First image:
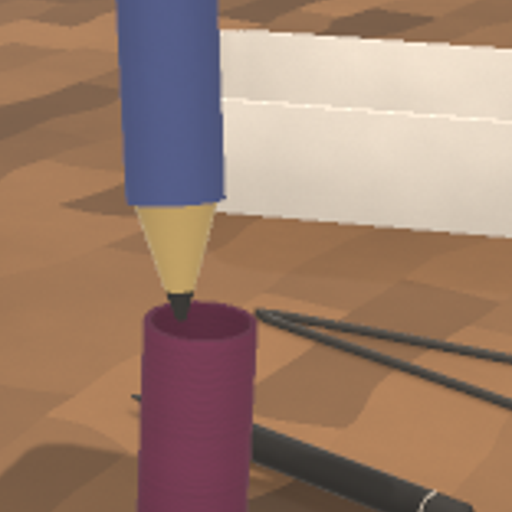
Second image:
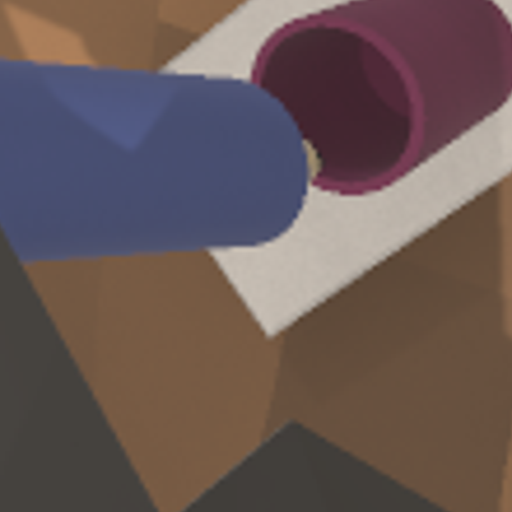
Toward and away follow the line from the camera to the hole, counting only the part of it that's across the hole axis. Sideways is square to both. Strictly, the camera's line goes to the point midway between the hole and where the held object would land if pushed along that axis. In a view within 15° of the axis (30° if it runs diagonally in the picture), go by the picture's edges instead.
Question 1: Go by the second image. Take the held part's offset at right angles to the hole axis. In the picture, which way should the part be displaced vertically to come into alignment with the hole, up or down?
Up

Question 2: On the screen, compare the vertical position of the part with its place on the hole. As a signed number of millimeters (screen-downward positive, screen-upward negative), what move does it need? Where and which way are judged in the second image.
-4.1 mm

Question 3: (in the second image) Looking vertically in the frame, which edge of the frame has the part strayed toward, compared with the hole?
The bottom edge

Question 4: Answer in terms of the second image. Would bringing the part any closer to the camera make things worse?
No

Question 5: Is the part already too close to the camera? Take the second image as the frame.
No

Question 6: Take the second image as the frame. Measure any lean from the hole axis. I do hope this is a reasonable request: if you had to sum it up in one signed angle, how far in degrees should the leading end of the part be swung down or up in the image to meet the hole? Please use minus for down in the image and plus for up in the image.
+11.1°

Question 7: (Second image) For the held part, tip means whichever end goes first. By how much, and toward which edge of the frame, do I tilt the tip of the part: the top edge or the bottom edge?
11.1° toward the top edge

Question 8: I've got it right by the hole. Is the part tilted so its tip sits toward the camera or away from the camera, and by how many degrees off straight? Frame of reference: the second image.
Tip toward the camera, 1.9°

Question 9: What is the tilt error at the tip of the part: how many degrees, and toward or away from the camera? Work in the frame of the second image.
1.9° toward the camera
